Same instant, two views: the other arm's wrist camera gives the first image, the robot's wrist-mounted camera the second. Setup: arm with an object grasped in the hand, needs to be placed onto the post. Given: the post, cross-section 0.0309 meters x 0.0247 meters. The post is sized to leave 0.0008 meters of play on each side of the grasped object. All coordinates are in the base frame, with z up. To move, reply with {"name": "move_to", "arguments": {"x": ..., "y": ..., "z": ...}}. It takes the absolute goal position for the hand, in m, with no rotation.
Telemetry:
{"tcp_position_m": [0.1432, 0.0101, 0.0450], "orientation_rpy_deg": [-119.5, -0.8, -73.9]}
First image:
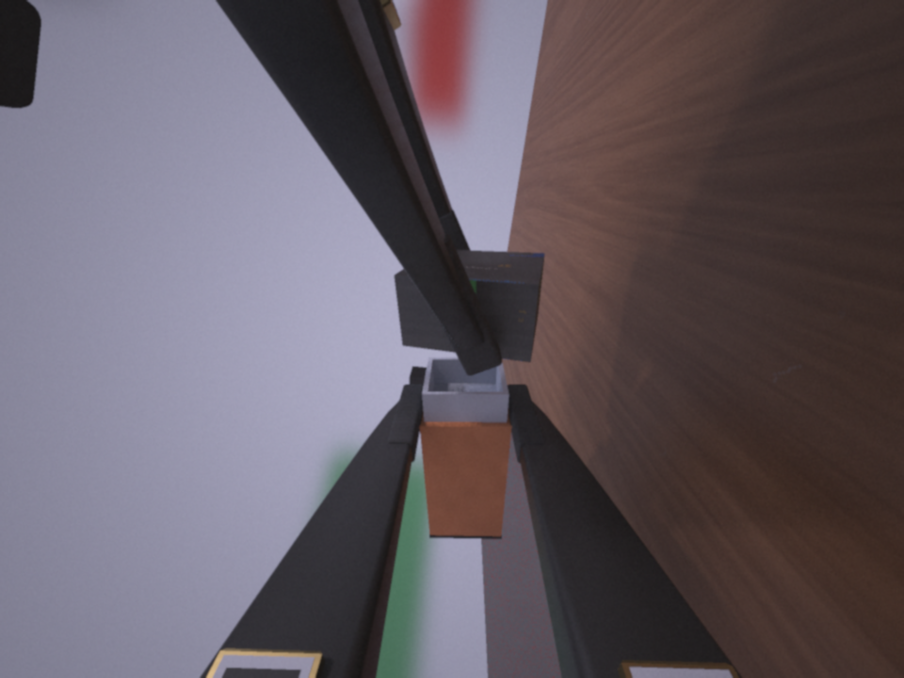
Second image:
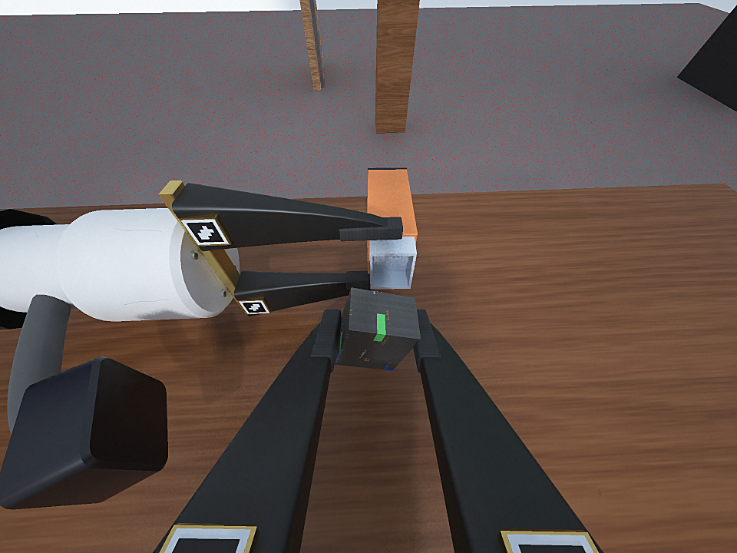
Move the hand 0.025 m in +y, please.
{"name": "move_to", "arguments": {"x": 0.1432, "y": 0.0351, "z": 0.0450}}
